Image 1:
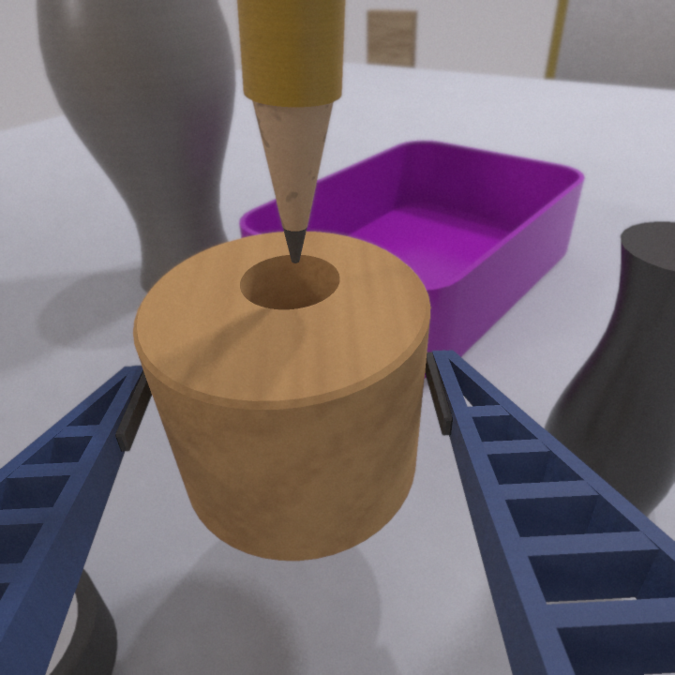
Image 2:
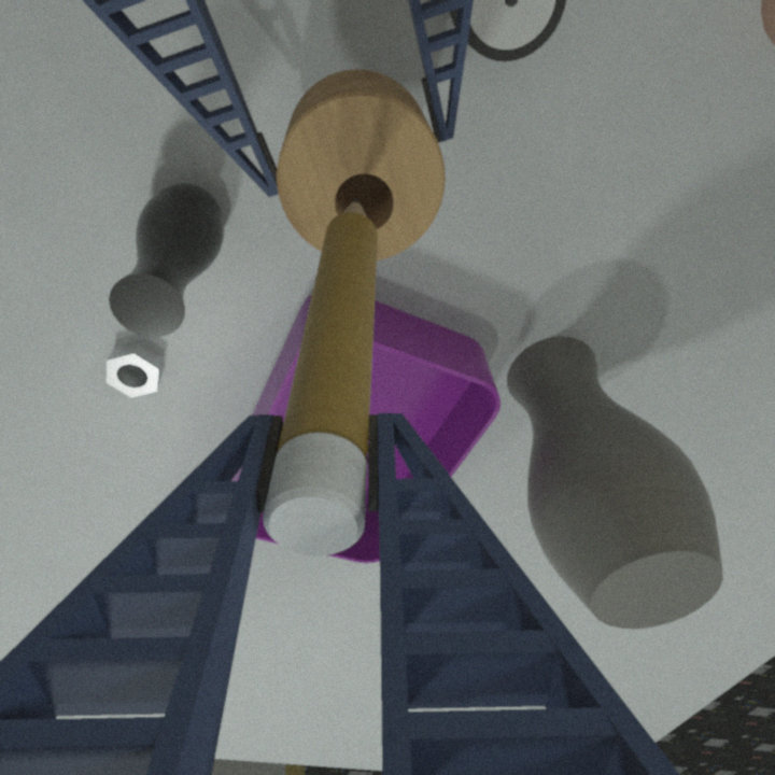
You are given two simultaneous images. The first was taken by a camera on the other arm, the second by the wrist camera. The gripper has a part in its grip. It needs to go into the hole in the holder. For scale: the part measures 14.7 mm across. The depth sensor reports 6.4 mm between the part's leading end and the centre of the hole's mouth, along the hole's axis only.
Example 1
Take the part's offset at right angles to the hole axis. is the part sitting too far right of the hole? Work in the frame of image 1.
yes
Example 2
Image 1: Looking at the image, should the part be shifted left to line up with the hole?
Yes
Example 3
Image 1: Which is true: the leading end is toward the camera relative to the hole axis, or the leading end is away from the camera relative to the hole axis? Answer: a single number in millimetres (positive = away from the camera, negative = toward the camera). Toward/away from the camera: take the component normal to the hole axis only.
-4
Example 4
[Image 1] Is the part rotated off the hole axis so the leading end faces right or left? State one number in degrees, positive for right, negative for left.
-4
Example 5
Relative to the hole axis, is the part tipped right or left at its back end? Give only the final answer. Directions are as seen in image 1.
right
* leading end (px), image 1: (295, 261)
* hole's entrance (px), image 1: (290, 280)
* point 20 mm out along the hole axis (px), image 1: (279, 182)
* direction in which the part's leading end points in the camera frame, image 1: [-0.04, 0.78, 0.63]
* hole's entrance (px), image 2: (364, 203)
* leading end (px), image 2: (356, 201)
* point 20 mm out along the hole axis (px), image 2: (366, 225)
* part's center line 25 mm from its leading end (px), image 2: (352, 232)
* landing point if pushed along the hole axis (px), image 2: (356, 194)
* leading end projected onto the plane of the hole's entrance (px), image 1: (298, 290)
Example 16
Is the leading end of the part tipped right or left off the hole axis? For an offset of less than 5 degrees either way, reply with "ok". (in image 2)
ok
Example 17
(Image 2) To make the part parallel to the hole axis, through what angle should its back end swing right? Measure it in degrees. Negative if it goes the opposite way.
4
